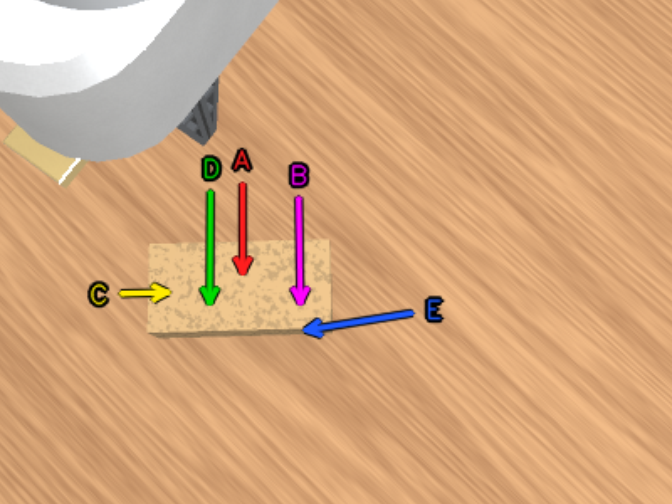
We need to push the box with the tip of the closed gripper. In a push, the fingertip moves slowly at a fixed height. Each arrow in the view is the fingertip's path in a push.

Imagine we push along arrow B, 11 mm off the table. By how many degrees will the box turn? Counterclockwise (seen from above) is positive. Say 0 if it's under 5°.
-34

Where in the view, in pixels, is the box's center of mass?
(242, 289)

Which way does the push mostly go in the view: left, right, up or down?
down

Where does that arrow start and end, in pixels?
From (298, 198) to (300, 302)
